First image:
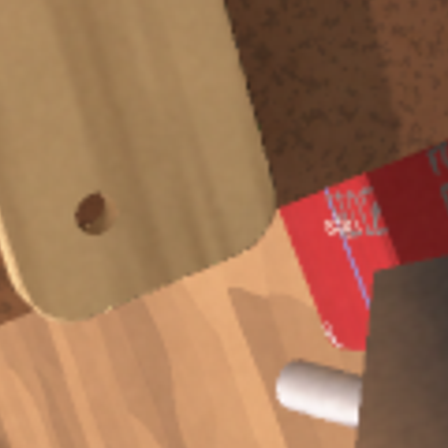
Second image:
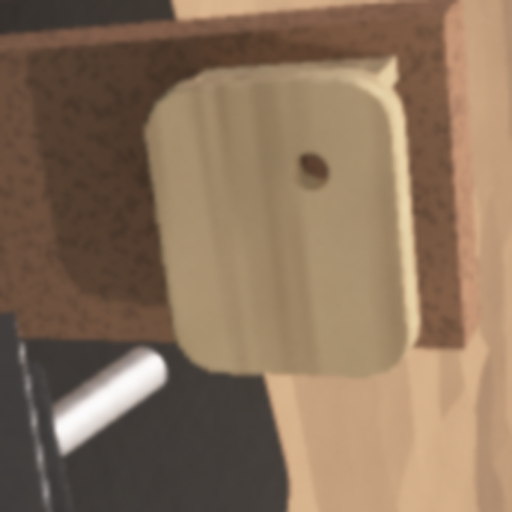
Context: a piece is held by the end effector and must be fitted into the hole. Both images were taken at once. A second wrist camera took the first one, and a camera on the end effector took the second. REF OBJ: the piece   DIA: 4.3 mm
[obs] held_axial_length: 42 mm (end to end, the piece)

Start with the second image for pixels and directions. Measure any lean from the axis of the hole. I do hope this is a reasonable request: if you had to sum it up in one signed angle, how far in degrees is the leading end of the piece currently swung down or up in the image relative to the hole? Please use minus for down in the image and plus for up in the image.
+5.7°
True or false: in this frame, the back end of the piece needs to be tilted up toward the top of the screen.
True
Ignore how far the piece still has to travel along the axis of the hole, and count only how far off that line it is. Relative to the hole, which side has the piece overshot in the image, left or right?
Right
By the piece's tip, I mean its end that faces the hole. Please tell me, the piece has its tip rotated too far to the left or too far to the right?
Too far to the right.
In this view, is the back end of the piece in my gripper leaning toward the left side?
Yes
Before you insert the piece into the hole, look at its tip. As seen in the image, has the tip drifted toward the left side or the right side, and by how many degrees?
The right side, 15.7 degrees
